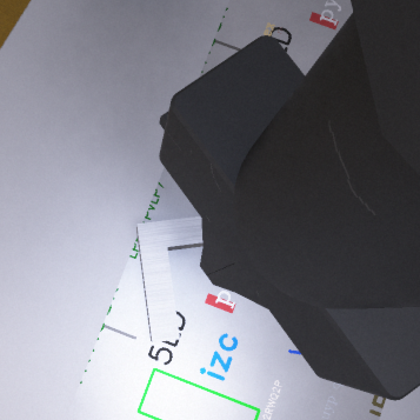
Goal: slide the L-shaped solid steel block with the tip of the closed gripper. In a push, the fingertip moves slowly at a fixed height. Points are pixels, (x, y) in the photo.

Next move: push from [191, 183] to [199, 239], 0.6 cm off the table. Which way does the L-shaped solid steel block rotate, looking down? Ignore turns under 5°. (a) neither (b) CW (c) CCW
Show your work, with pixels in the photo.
In the photo, it goes mostly down.
The center of mass is at [178, 259].
The push's line passes right of the center of mass.
Pushing down, right of the center of mass, turns it clockwise.
Answer: b
